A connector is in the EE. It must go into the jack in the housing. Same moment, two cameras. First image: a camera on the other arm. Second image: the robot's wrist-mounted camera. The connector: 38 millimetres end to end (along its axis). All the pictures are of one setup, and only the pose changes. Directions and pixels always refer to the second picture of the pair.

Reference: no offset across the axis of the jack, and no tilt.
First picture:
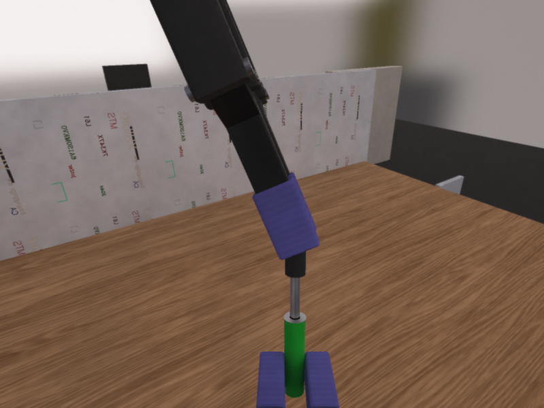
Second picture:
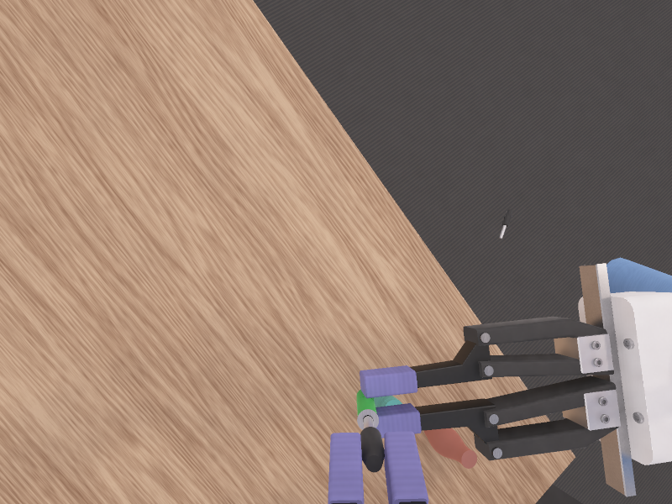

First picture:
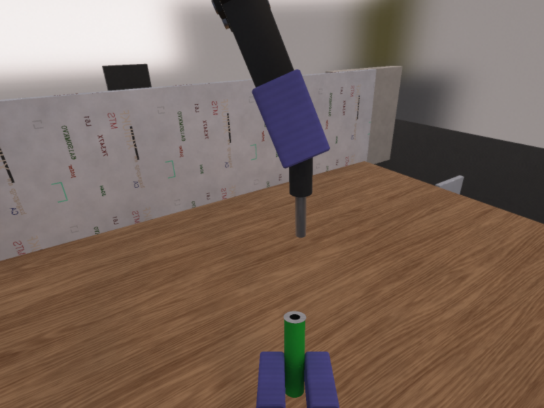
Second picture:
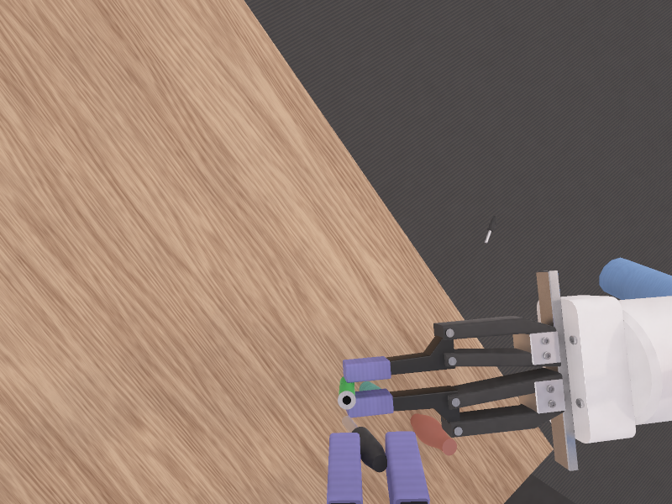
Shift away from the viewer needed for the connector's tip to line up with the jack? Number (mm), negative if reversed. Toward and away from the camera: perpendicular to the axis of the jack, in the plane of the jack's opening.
1.9
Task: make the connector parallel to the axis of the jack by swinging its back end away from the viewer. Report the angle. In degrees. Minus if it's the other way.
0
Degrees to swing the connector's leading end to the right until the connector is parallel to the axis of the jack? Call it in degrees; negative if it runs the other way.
16
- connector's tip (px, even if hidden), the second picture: (346, 420)
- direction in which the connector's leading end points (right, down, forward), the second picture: [-0.27, 0.06, 0.96]

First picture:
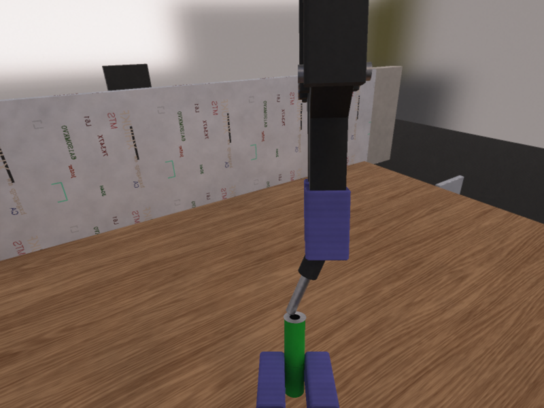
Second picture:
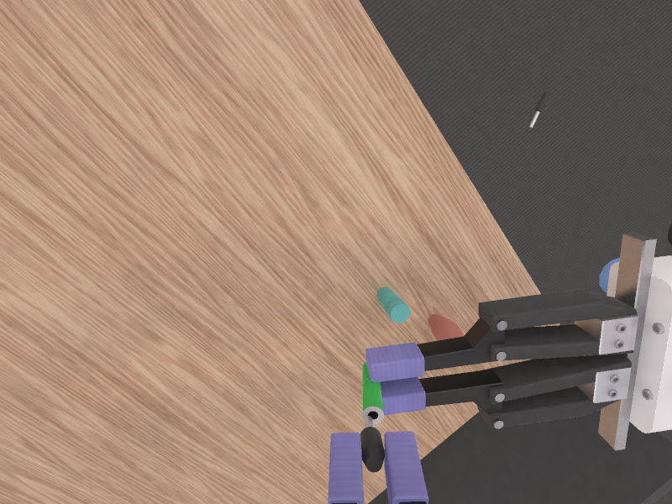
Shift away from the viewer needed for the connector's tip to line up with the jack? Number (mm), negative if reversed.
-1.9
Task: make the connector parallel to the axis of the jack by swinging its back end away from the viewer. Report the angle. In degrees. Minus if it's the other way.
22
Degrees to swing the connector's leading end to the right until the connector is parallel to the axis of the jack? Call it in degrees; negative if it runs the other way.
2
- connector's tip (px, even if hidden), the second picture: (368, 420)
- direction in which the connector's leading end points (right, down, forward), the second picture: [0.01, 0.07, 1.00]

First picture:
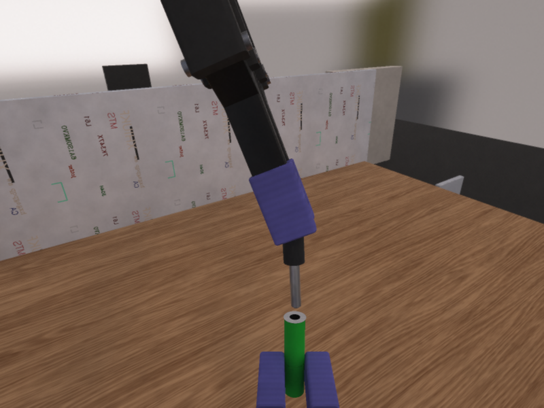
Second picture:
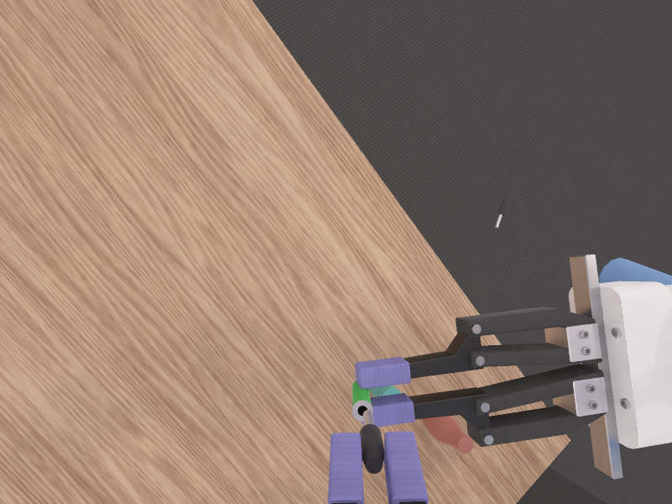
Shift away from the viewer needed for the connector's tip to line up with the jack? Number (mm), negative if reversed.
0.3
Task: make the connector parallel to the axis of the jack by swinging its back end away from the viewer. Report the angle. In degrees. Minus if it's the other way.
-3
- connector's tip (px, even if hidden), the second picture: (367, 414)
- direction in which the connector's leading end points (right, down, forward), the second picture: [0.01, -0.01, 1.00]

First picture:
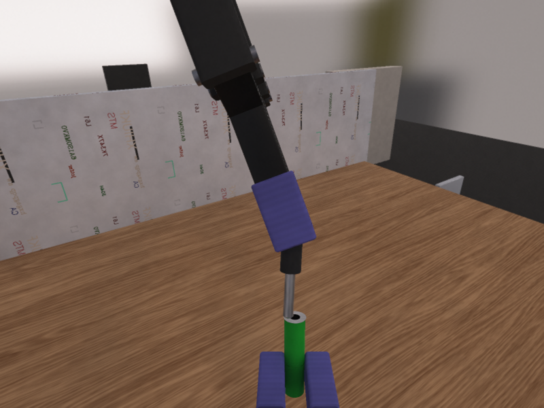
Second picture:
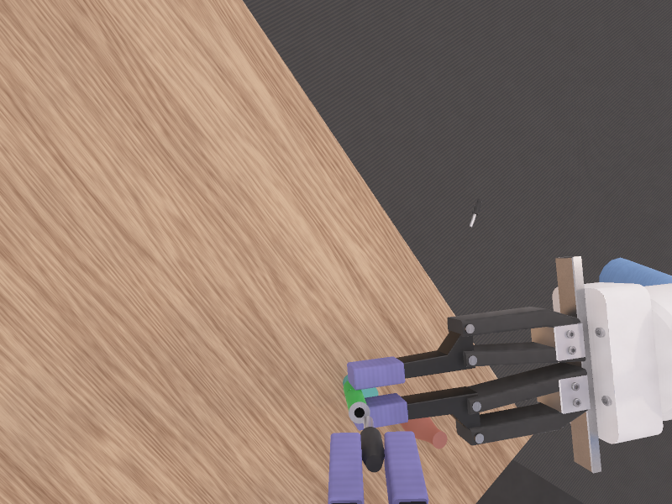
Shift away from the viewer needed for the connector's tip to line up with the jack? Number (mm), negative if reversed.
-3.5
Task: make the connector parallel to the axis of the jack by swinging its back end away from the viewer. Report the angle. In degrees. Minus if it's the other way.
4
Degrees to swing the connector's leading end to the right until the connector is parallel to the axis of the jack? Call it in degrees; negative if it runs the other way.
-4
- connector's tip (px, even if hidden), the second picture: (368, 420)
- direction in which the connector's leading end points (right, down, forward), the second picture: [0.01, 0.07, 1.00]
